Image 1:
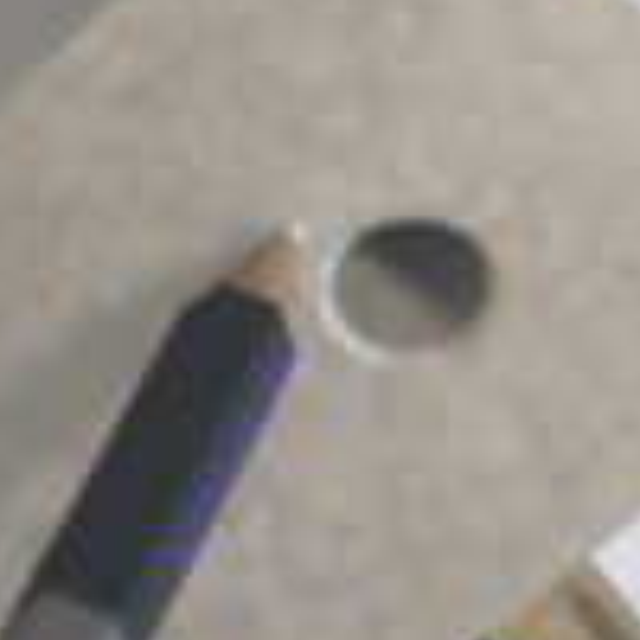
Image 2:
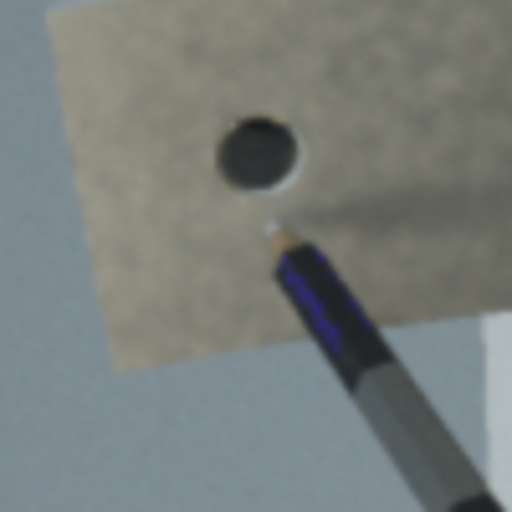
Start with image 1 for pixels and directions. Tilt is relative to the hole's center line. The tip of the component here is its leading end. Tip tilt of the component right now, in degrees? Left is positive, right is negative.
-22°

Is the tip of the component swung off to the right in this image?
Yes.

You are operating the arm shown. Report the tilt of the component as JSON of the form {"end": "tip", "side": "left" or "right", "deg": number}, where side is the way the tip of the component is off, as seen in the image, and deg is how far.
{"end": "tip", "side": "right", "deg": 22}

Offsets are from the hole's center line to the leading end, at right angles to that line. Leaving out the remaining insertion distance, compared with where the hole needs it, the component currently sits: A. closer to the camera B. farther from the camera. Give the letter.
A

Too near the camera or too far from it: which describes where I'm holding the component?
Too near the camera.

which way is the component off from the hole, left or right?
left

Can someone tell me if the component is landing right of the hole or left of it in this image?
It's landing left of it.
